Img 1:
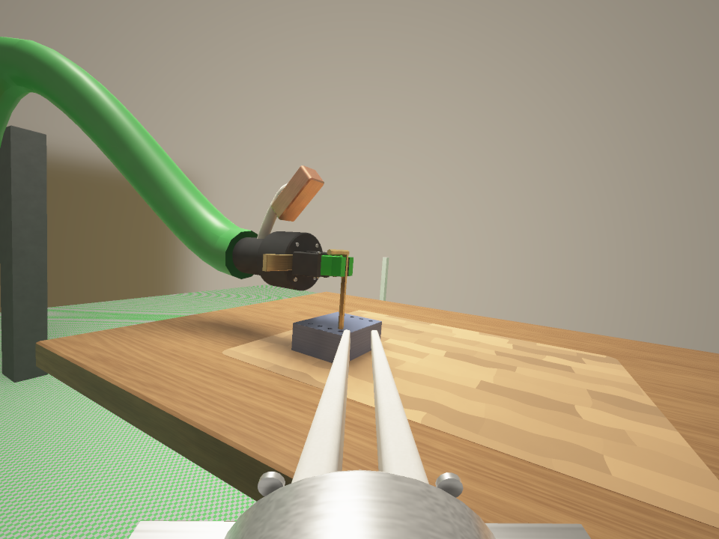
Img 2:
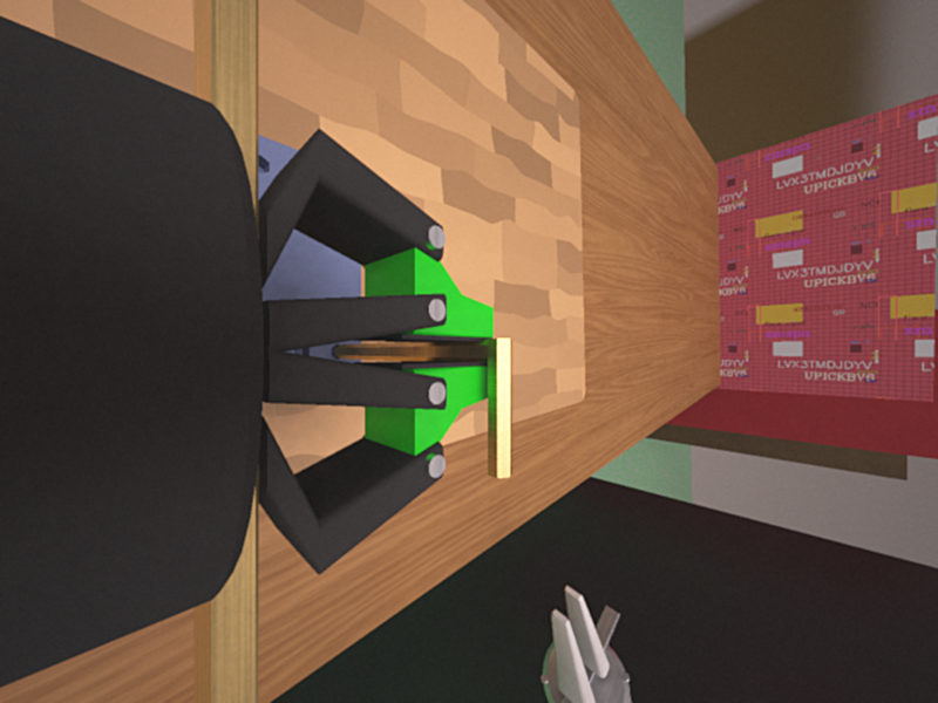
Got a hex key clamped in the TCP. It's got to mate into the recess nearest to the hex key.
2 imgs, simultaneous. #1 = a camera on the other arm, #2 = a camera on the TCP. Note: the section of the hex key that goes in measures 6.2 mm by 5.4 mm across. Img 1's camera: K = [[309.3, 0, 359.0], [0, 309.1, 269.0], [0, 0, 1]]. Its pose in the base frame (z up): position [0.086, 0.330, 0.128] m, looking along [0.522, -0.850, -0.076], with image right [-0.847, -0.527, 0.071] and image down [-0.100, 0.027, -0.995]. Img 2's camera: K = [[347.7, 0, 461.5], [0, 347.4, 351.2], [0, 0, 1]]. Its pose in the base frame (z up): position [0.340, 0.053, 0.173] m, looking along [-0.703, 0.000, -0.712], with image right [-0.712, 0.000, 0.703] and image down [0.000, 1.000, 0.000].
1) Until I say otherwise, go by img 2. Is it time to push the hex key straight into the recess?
Yes. It's lined up and straight, so guide it straight in.
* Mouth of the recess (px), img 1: (340, 331)
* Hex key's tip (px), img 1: (340, 328)
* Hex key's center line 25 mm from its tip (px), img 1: (342, 306)
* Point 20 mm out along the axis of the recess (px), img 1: (341, 313)
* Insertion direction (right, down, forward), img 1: [-0.07, 0.99, 0.08]
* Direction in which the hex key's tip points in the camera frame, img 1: [-0.07, 0.99, 0.08]
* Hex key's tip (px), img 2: (341, 351)
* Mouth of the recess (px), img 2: (337, 351)
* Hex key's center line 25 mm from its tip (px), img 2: (372, 351)
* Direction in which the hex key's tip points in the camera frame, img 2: [-0.70, 0.00, 0.71]
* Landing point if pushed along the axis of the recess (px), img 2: (338, 351)
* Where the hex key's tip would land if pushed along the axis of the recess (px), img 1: (340, 331)
